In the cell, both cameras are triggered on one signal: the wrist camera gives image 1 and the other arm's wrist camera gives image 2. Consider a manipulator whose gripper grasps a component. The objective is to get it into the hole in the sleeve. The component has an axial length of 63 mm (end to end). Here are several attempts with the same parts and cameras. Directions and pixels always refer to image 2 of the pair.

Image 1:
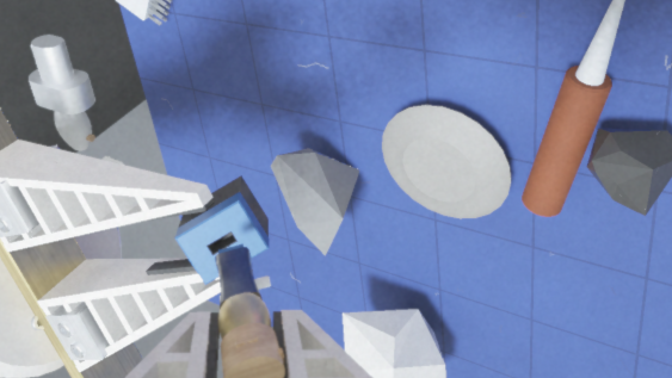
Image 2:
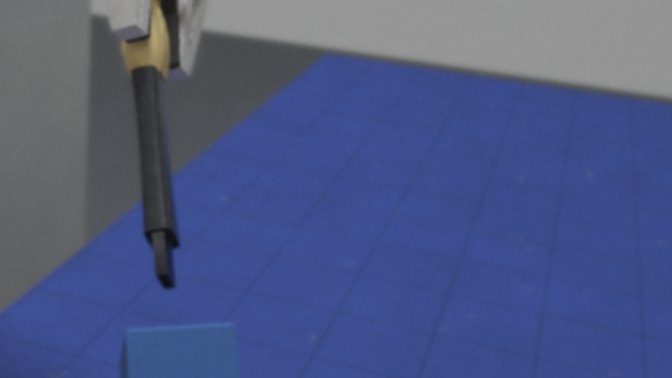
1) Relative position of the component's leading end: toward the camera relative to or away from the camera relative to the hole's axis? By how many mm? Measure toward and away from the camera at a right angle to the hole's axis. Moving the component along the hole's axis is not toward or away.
Away, 3.2 mm

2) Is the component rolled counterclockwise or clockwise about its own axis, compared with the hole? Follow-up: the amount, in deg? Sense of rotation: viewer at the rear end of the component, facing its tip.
Clockwise, 17 deg

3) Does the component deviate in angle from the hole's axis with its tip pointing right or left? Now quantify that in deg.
Right, 1 deg

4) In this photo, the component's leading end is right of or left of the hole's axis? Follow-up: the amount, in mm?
Left, 0.5 mm

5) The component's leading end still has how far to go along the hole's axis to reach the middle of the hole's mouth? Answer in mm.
9.4 mm

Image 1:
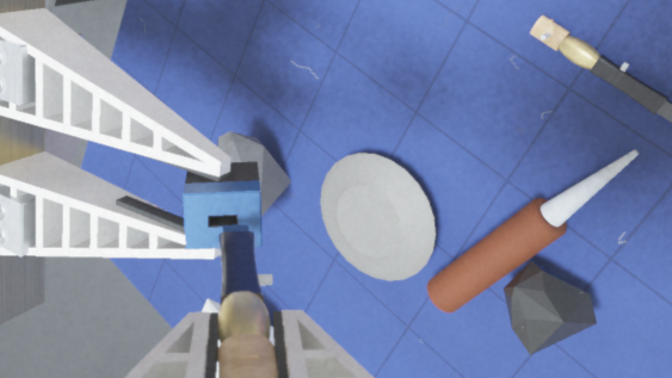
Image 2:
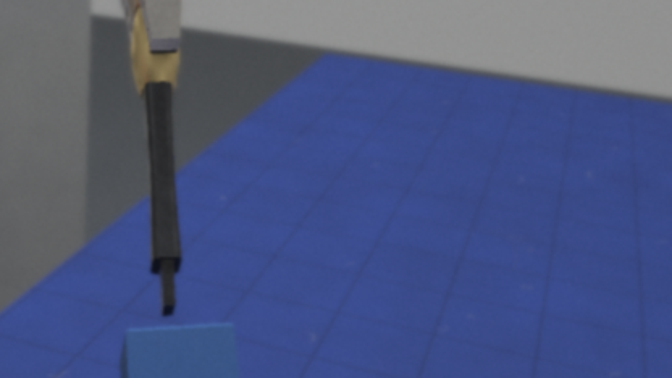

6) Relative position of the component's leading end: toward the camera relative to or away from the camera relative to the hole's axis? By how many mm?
Away, 2.9 mm

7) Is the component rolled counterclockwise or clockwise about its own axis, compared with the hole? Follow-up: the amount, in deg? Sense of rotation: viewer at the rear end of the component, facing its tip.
Clockwise, 1 deg

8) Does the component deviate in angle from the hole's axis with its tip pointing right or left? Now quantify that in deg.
Left, 1 deg

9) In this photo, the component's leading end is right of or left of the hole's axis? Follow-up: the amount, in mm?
Left, 0.4 mm

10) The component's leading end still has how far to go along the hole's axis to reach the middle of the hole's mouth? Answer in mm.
5.1 mm

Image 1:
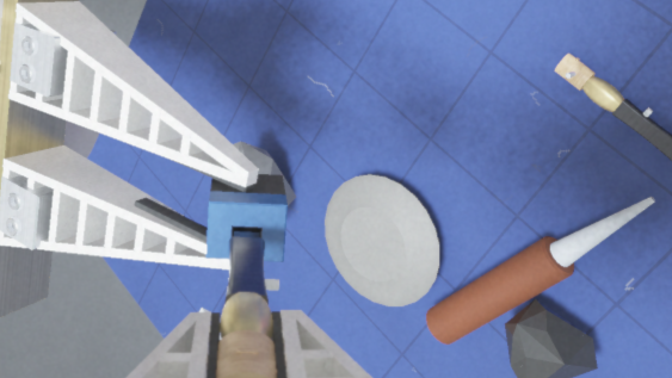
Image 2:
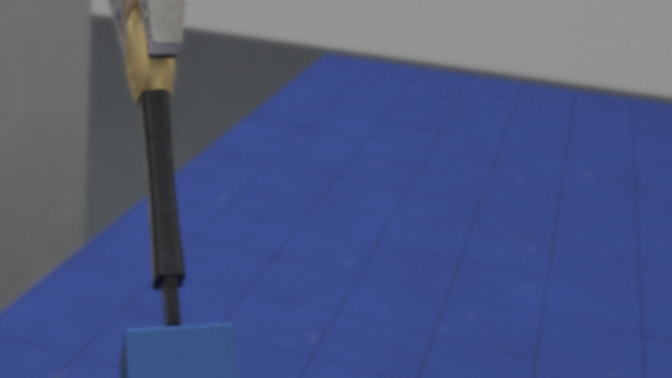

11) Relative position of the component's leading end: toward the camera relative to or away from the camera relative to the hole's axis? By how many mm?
0.0 mm

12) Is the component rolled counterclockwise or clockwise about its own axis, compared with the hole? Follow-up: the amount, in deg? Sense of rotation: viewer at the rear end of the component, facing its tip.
0 deg

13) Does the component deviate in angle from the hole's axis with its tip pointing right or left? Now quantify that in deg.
0 deg

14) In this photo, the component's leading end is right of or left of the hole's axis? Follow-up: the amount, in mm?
0.0 mm

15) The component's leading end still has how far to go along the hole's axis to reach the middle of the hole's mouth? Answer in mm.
1.7 mm
